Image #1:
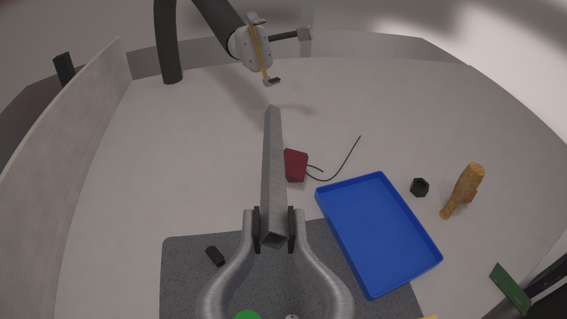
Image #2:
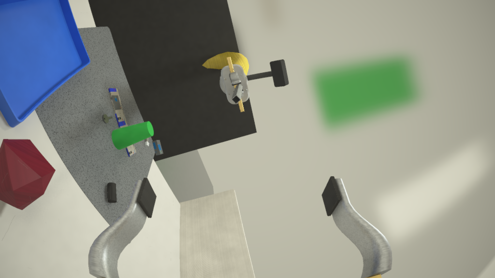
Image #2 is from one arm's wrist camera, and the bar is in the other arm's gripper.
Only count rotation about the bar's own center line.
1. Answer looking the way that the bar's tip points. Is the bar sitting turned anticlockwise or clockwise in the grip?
Clockwise

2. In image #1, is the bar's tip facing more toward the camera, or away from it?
Away

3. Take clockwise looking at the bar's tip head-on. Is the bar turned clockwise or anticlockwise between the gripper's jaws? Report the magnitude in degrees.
Anticlockwise, 28.1°

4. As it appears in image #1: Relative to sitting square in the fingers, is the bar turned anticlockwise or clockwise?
Clockwise
